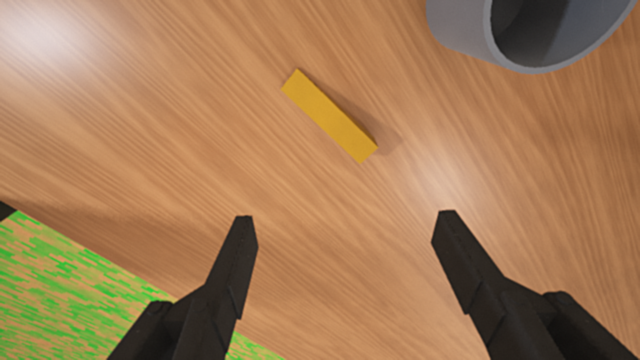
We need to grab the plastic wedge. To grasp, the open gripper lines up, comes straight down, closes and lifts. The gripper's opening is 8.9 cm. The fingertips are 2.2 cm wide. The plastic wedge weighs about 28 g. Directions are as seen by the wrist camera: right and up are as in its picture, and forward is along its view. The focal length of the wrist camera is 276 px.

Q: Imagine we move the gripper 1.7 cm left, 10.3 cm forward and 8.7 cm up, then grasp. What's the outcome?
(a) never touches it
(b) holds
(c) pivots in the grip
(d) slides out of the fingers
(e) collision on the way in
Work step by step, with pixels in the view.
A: Open fingertips: (263, 110) and (365, 107)
Their height above the table: 2.0 cm
Way in: clear.
Between the pads: nothing. They close 0.5 cm short of it.
Answer: a
